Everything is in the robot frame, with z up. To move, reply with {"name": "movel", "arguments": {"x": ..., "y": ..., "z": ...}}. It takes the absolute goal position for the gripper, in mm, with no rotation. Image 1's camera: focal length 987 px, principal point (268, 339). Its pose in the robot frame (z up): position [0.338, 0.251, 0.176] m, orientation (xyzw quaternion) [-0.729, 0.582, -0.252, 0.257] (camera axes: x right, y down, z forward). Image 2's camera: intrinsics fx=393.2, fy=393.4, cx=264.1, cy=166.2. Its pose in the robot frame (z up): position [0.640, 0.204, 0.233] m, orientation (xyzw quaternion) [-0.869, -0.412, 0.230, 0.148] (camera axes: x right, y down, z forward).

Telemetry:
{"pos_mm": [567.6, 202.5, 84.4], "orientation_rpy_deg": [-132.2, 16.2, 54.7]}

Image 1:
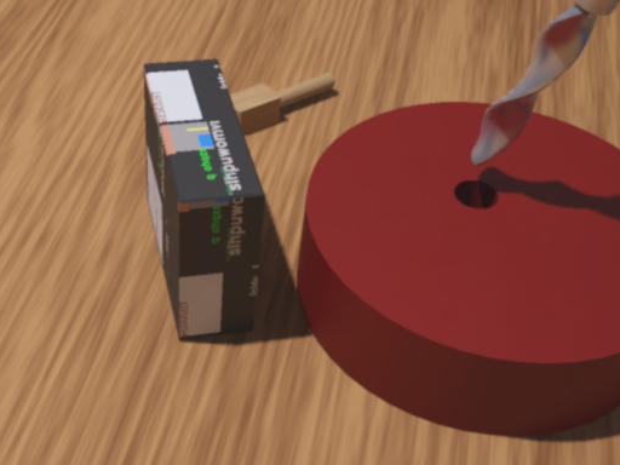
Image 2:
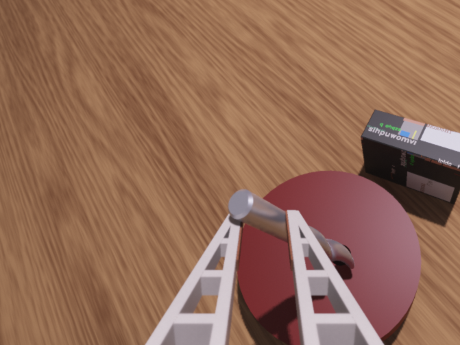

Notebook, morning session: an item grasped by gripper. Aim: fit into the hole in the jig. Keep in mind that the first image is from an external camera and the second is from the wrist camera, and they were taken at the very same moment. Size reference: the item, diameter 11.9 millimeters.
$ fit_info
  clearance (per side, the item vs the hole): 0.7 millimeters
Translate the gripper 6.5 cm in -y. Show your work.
Now at [567.6, 202.5, 84.4]
Move by [0.0, -65.0, 0.0]
x: 567.6 + 0.0 = 567.6
y: 202.5 - 65.0 = 137.5
z: 84.4 + 0.0 = 84.4
So: {"name": "movel", "arguments": {"x": 567.6, "y": 137.5, "z": 84.4}}
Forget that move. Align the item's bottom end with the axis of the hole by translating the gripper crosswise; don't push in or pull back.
{"name": "movel", "arguments": {"x": 559.8, "y": 201.4, "z": 84.4}}
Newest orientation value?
[-132.2, 16.2, 54.7]
